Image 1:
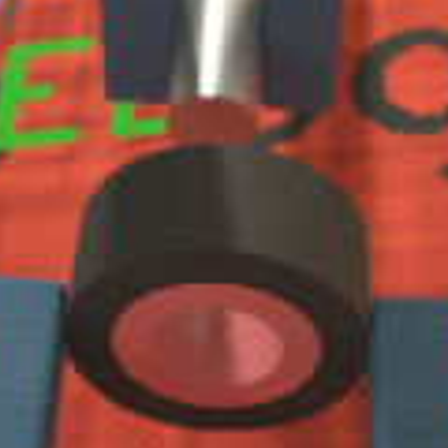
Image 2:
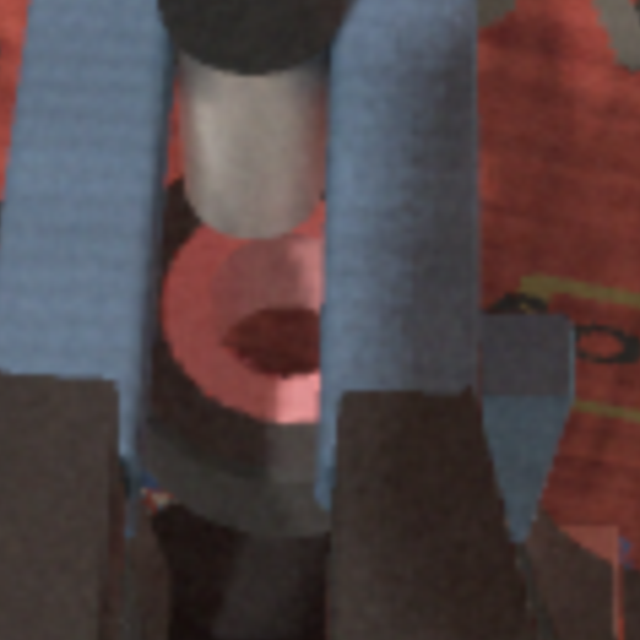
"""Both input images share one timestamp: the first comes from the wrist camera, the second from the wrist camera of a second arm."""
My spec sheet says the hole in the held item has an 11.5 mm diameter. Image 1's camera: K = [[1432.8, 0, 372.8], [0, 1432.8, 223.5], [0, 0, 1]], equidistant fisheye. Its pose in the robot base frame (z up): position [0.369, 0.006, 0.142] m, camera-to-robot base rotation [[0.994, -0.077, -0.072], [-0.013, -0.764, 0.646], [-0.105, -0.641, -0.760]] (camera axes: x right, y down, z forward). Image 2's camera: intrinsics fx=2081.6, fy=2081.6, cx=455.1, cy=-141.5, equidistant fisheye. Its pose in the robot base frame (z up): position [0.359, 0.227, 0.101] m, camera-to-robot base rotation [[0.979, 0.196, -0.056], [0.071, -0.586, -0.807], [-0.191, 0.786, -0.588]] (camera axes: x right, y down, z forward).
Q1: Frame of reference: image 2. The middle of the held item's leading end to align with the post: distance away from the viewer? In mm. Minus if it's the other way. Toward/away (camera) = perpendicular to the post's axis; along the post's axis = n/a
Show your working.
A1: Image 2: leading end at [287, 304], post at [254, 176]
Image 1: leading end at [224, 238], post at [210, 127]
Let g be the gap along the axis, d the offset away from image 2's camera, and s the offset to the right in image 2
s ≈ 2.2 mm
In image 2 it looks 9.2 mm out along the axis: 0.47 g - 0.88 d + 0.01 s = 9.2
In image 1 it looks 10.0 mm out along the axis: 0.71 g + 0.7 d - 0.01 s = 10.0
Solving: g = 16.0 mm, d = -1.9 mm
Final answer: +1.9
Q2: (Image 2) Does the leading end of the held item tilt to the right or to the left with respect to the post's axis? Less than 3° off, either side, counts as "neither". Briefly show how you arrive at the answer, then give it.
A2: Leading end at [287, 304]
10 mm back along its center line: [286, 359]
If it were straight, that would be at [286, 359]
The difference has a component of 0.0 px to the right
At about 13.22 px/mm, that's 0.0 / 13.22 = 0.0 mm
Its back end leans asin(0.0 / 10) = 0° that way
Final answer: neither
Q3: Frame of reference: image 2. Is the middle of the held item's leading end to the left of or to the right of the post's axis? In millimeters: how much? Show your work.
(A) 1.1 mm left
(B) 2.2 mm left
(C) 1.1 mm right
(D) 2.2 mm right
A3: Leading end at [287, 304], post at [254, 176]
Gap along the axis ≈ 16.0 mm
Pushed straight on, it lands at [288, 201]
Its miss has a component of 33.6 px to the right
Scale that way ≈ 15.39 px/mm
Offset = 33.6 / 15.39 = 2.2 mm
Final answer: D
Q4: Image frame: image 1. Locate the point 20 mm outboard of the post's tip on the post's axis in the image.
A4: [196, 282]
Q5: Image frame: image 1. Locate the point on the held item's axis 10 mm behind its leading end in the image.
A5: [217, 324]
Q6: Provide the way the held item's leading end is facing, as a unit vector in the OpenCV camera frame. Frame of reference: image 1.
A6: [-0.01, -0.75, 0.66]
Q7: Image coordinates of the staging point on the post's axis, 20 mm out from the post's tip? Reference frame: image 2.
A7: [256, 304]
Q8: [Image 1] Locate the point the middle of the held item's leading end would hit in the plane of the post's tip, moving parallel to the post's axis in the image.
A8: [233, 116]
